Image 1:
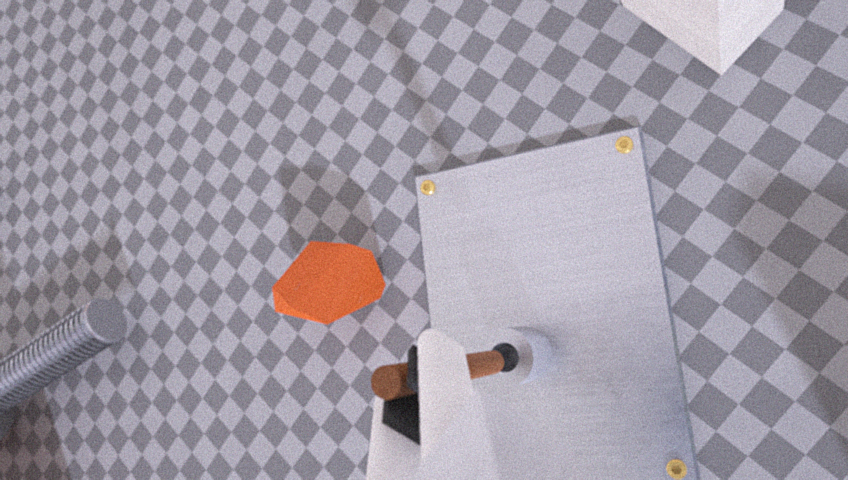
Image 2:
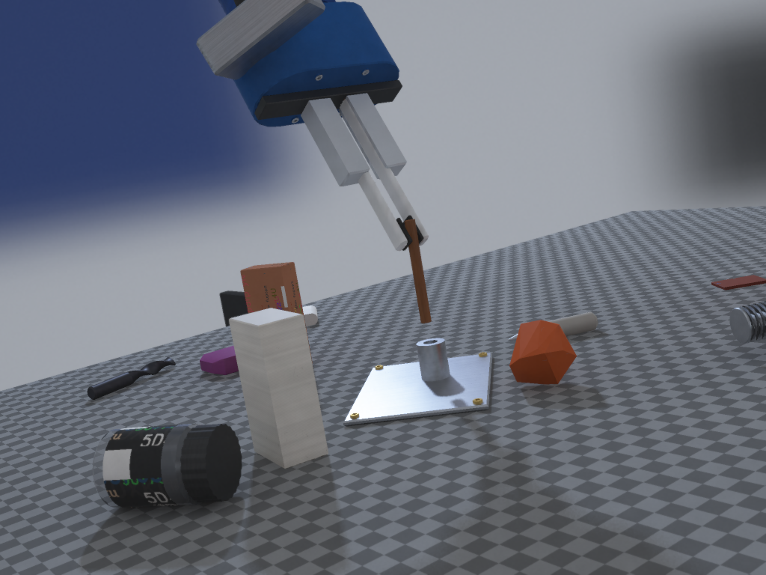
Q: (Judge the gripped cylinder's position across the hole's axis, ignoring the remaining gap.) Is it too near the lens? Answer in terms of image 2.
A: No
